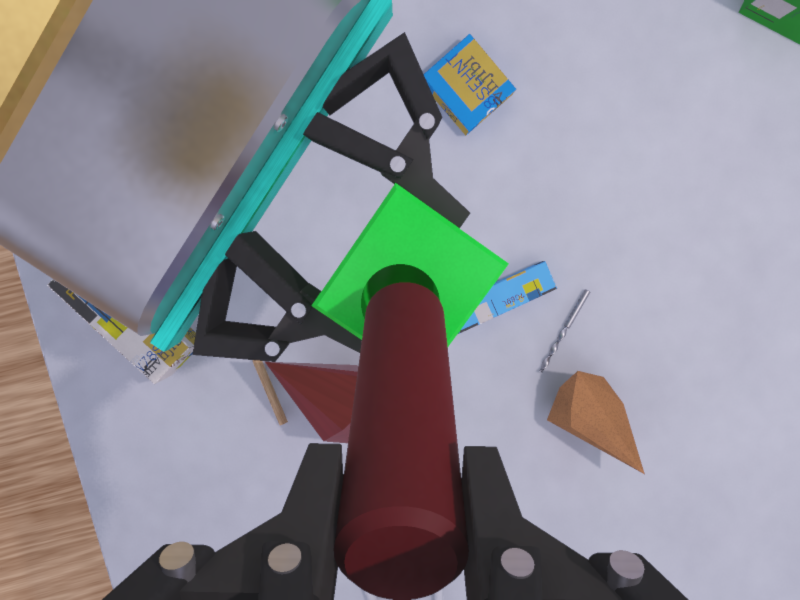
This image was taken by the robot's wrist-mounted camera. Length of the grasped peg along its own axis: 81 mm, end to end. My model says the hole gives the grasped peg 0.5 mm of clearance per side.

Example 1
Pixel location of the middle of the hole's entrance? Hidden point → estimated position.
(400, 303)
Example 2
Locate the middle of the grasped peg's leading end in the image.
(404, 314)
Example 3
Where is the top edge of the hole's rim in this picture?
(400, 264)
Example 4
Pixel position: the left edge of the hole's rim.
(360, 303)
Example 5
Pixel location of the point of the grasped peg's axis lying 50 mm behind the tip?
(402, 433)
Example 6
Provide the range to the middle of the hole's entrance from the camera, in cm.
17.0 cm
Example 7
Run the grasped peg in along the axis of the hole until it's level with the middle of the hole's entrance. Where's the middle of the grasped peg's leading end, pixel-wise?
(404, 310)
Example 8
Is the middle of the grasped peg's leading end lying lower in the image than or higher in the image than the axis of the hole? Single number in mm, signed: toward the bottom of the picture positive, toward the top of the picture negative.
2.0
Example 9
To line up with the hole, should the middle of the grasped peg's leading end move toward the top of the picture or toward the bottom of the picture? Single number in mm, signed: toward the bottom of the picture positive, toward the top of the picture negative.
-2.0
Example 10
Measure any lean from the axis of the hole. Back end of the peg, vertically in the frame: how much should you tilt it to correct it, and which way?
19°, up
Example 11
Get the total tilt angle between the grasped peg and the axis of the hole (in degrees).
19°
